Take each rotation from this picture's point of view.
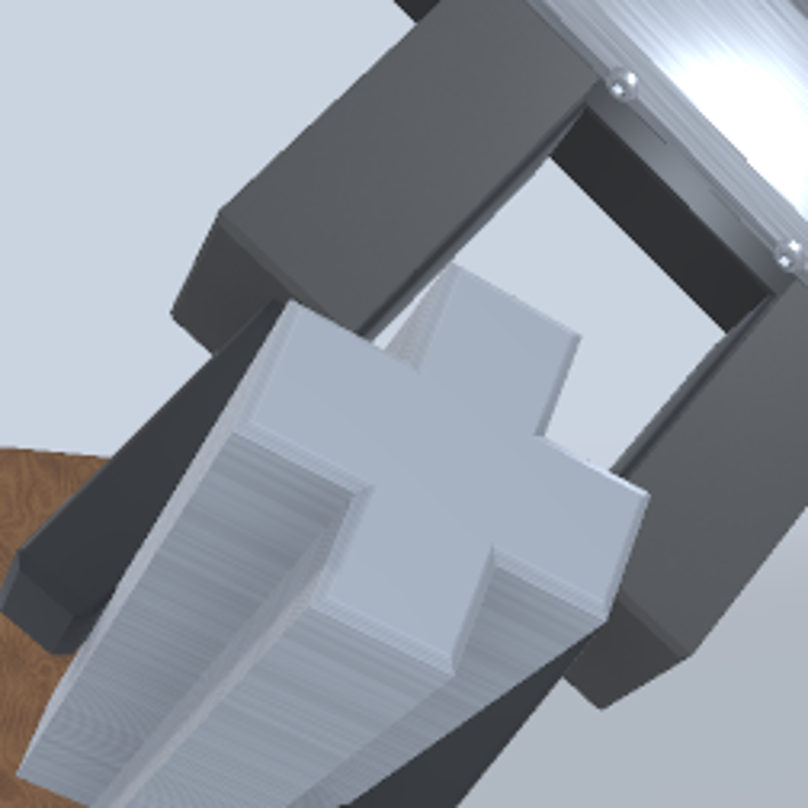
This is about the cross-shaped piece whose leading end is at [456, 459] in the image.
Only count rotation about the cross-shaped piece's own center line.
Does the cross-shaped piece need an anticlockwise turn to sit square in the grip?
No
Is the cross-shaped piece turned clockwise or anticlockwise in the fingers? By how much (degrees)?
17.8° anticlockwise
